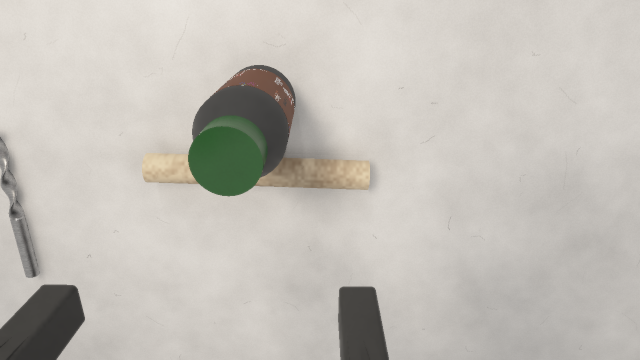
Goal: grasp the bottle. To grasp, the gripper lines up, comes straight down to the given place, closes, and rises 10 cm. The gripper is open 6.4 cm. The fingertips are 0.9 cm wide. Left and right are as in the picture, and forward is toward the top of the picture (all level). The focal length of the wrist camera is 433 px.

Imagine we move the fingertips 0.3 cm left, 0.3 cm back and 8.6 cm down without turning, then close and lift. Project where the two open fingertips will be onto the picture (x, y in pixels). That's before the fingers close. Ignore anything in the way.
(175, 180) and (322, 181)

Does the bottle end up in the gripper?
No.
